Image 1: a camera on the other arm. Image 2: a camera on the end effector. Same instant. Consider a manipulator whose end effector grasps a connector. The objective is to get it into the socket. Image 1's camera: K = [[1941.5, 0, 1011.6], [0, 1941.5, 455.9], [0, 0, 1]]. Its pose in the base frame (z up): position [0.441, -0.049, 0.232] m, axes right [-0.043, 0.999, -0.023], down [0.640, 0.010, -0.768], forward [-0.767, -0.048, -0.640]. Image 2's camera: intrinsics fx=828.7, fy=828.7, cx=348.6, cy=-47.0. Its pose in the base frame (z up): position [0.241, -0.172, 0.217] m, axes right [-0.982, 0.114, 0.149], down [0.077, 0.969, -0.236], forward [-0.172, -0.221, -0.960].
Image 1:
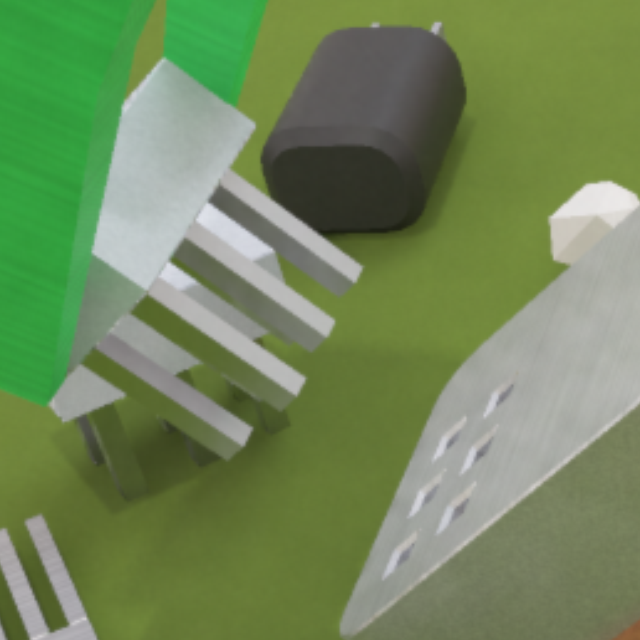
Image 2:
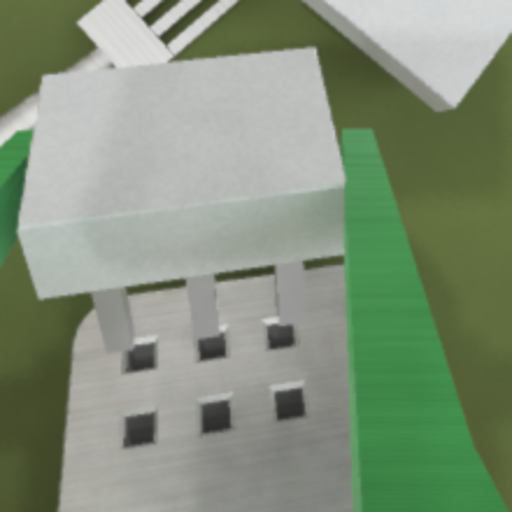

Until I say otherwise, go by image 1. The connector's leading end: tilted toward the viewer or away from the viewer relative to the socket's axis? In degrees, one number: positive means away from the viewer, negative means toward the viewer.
0.4

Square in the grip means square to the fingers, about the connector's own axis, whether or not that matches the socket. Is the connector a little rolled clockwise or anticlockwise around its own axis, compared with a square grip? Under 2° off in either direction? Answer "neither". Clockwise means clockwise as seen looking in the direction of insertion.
Anticlockwise

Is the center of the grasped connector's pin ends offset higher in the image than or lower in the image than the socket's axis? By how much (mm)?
0.1 mm higher

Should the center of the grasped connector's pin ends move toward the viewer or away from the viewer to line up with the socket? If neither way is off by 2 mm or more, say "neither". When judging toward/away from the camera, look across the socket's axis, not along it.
neither
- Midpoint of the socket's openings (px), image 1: x=452, y=471
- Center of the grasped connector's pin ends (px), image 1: x=297, y=361
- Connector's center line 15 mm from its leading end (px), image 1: x=195, y=290
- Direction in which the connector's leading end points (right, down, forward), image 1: [0.69, 0.57, 0.45]
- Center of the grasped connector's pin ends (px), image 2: x=204, y=289
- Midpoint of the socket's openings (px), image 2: x=213, y=377
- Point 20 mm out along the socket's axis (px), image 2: x=205, y=307
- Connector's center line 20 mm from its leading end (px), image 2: x=193, y=201
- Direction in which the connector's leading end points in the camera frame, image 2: [-0.03, 0.82, 0.57]
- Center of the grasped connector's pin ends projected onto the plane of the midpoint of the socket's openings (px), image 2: x=214, y=377
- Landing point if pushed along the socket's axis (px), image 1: x=452, y=471
